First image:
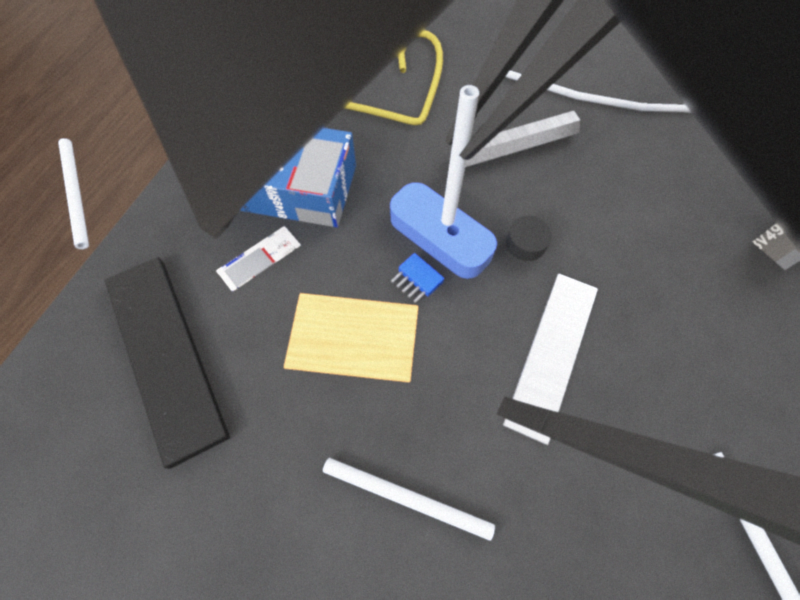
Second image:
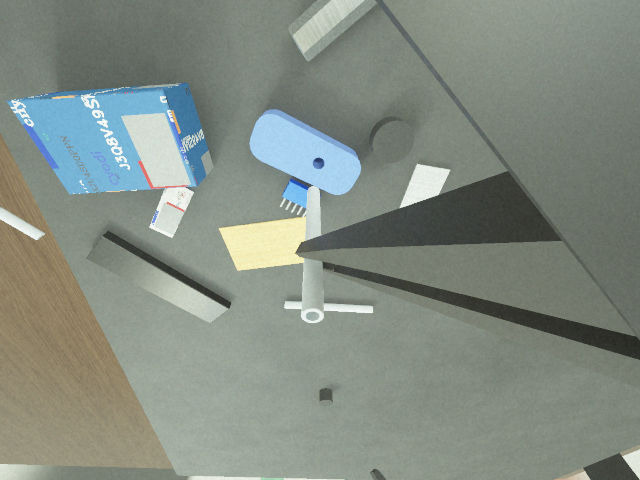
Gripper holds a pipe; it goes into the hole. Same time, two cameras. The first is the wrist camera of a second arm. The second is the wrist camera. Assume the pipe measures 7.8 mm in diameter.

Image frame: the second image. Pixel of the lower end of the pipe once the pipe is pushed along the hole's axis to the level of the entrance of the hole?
x=313, y=176

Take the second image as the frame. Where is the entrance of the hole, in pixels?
x=318, y=163

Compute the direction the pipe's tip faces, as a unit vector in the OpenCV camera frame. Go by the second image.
[-0.02, -0.59, 0.81]

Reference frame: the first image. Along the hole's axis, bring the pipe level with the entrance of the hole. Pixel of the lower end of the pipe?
x=444, y=241

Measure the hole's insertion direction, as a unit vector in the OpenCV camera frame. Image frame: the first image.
[0.00, 0.41, 0.91]

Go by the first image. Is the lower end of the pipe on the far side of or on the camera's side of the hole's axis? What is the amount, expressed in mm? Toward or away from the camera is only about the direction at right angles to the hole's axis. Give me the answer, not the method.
Camera's side, 9.1 mm

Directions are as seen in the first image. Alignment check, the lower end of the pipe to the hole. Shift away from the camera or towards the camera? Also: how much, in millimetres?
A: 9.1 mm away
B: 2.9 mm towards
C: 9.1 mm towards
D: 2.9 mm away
A

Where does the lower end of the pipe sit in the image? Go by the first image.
x=448, y=219

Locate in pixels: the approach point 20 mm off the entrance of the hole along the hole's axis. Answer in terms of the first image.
x=456, y=212

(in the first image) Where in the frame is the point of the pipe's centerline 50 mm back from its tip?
x=457, y=164

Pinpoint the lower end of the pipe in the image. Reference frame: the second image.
x=313, y=191

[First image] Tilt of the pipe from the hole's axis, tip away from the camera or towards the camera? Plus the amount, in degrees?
0°

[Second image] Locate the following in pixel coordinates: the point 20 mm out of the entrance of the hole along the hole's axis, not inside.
x=319, y=174

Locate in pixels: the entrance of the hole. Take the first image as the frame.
x=452, y=230

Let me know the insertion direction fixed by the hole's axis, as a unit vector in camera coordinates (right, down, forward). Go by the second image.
[-0.02, -0.59, 0.81]

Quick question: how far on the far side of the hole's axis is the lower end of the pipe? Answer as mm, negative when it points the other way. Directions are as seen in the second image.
+9.3
